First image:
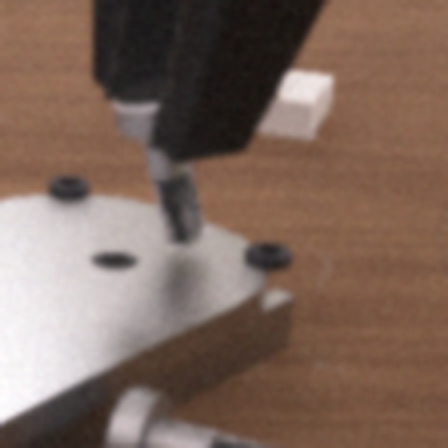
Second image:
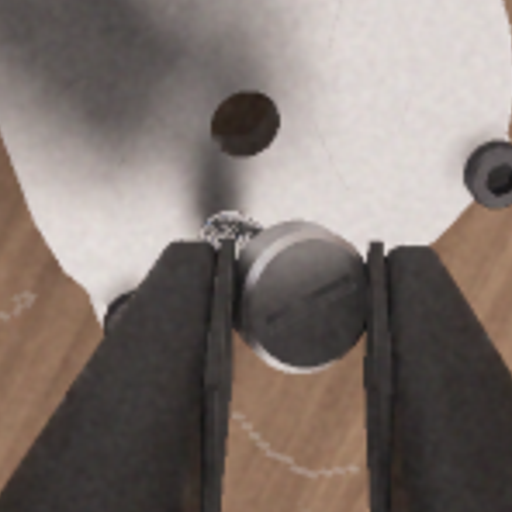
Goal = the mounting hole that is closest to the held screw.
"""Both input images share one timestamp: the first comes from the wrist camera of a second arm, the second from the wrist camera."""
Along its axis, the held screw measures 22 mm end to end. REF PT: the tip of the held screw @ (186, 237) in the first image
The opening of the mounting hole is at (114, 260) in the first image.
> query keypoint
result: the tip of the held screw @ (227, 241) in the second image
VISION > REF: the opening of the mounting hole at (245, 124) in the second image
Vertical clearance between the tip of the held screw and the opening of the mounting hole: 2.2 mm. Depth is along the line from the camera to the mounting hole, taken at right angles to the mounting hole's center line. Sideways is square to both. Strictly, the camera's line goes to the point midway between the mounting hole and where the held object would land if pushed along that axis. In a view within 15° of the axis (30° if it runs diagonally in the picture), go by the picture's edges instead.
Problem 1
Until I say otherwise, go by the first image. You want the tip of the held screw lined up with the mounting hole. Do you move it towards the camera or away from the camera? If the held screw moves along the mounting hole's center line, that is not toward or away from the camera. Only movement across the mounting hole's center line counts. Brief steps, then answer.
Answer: The first image: leading end at (186, 237), mounting hole at (114, 260)
The second image: leading end at (227, 241), mounting hole at (245, 124)
Let g be the gap along the axis, d the offset away from the first image's camera, and s the offset to the right in the first image
s ≈ 9.9 mm
In the first image it looks 3.5 mm out along the axis: 0.92 g + 0.39 d - 0.01 s = 3.5
In the second image it looks 8.5 mm out along the axis: 0.45 g + 0.78 d + 0.44 s = 8.5
Solving: g = 2.2 mm, d = 4.0 mm
Answer: towards
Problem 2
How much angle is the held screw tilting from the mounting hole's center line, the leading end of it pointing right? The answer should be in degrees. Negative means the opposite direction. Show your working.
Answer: Leading end at (186, 237)
20 mm back along its center line: (155, 106)
If it were straight, that would be at (193, 100)
The difference has a component of 37.6 px left
At about 7.41 px/mm, that's 37.6 / 7.41 = 5.1 mm
Its tail end leans asin(5.1 / 20) = 15° that way, so its leading end points right
Answer: 15
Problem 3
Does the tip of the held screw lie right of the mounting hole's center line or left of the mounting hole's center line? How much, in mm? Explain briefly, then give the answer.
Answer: Leading end at (186, 237), mounting hole at (114, 260)
Gap along the axis ≈ 2.2 mm
Pushed straight in, it lands at (185, 252)
Its miss has a component of 70.9 px right
Scale that way ≈ 7.17 px/mm
Offset = 70.9 / 7.17 = 9.9 mm
Answer: right, 9.9 mm
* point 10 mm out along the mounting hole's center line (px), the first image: (116, 193)
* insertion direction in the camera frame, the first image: [-0.03, 0.91, 0.42]
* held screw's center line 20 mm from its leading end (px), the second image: (300, 296)
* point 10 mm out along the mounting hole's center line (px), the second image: (270, 170)
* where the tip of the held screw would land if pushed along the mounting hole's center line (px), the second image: (223, 230)
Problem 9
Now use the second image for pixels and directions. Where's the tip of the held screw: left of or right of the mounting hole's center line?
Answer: left
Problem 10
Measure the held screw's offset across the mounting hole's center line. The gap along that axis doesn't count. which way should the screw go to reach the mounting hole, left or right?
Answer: right
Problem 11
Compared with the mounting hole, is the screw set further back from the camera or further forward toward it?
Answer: Further back
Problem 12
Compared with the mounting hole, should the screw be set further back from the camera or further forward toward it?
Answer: Further forward
